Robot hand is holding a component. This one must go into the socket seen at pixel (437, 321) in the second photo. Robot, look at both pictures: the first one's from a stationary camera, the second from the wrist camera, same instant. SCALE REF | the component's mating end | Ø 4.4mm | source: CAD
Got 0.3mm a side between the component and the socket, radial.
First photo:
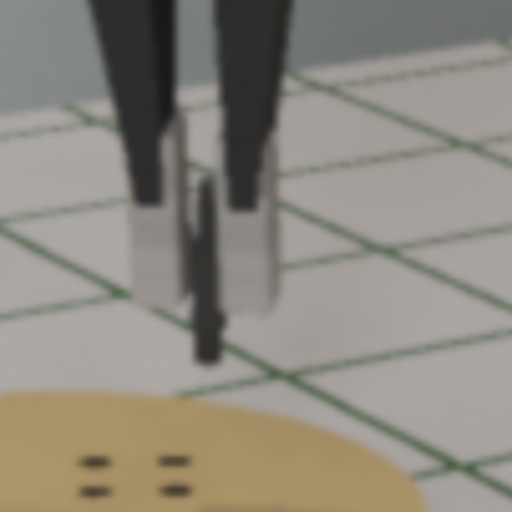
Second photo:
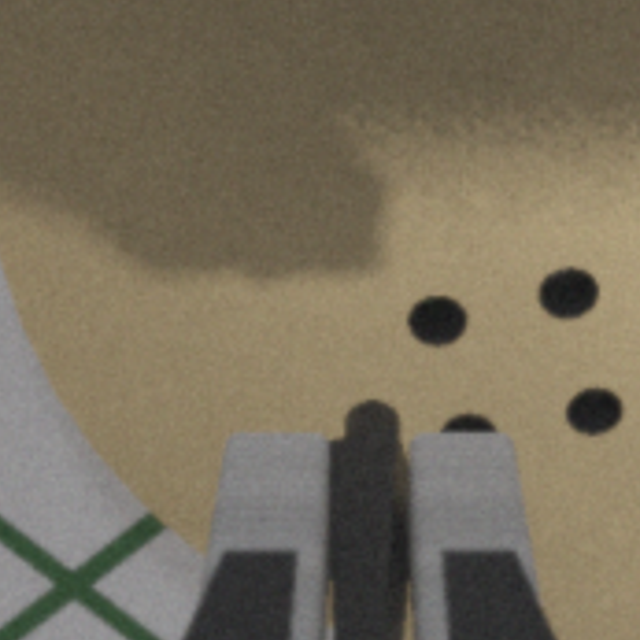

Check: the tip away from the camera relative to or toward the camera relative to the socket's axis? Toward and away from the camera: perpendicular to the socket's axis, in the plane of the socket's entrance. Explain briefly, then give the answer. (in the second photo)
The second photo: tip at [372, 421], socket at [437, 321]
The first photo: tip at [208, 362], socket at [176, 490]
Let g be the gap along the axis, d the offset away from the second photo's camera, and s the offset to the right in the second photo
s ≈ -5.7 mm
In the second photo it looks 7.4 mm out along the axis: 0.53 g + 0.85 d + 0.03 s = 7.4
In the first photo it looks 18.5 mm out along the axis: 0.94 g + 0.33 d + 0.06 s = 18.5
Solving: g = 21.7 mm, d = -4.6 mm
=> toward
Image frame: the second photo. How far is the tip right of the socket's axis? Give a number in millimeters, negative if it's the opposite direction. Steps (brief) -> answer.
Tip at [372, 421], socket at [437, 321]
Gap along the axis ≈ 21.6 mm
Pushed straight in, it lands at [372, 280]
Its miss has a component of 64.0 px left
Scale that way ≈ 11.25 px/mm
Offset = 64.0 / 11.25 = 5.7 mm
=> -5.7
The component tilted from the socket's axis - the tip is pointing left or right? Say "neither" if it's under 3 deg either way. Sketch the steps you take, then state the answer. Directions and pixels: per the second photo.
Tip at [372, 421]
20 mm back along its center line: [368, 593]
If it were straight, that would be at [373, 594]
The difference has a component of 4.7 px left
At about 14.91 px/mm, that's 4.7 / 14.91 = 0.3 mm
Its tail end leans asin(0.3 / 20) = 1° that way, so its tip points right
=> neither
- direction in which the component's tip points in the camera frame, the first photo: [-0.01, 0.96, 0.29]
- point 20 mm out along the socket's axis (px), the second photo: [446, 453]
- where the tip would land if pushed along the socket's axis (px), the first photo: [208, 502]
